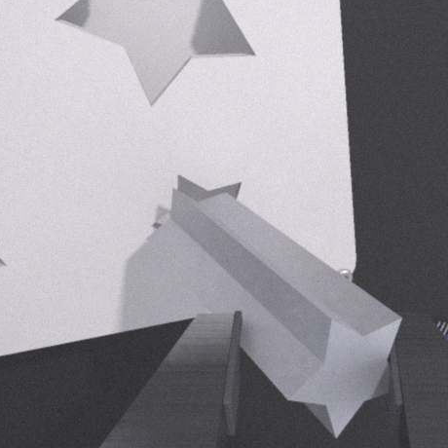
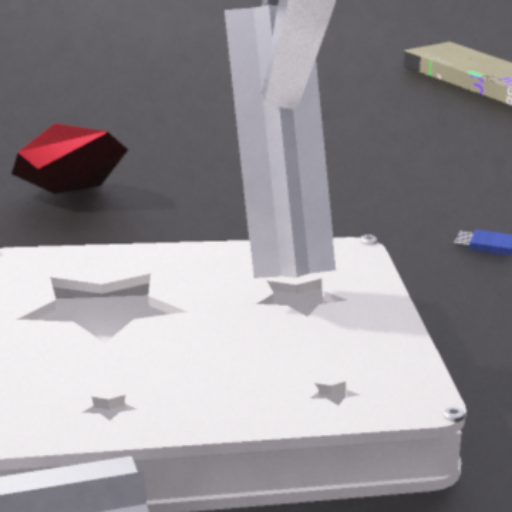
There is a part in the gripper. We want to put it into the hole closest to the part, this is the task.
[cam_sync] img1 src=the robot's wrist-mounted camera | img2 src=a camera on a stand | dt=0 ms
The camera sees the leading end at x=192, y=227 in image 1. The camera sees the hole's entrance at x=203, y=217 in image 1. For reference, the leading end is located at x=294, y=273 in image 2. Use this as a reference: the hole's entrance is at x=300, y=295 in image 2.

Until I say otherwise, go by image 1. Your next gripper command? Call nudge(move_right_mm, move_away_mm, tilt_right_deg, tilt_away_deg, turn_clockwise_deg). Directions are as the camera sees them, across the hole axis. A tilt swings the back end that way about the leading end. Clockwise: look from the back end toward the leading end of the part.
nudge(4.0, 2.6, -18, 5, -5)
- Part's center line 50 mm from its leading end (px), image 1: x=260, y=288
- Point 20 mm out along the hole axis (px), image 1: x=208, y=245
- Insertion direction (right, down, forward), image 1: [-0.21, -0.46, 0.86]
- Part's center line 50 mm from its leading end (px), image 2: x=280, y=135
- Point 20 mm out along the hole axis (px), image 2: x=301, y=246
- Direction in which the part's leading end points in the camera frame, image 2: [0.07, 0.98, 0.18]
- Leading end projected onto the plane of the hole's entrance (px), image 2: x=293, y=300
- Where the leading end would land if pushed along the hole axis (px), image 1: x=191, y=211
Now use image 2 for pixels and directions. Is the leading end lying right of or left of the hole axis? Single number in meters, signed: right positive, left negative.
-0.0022
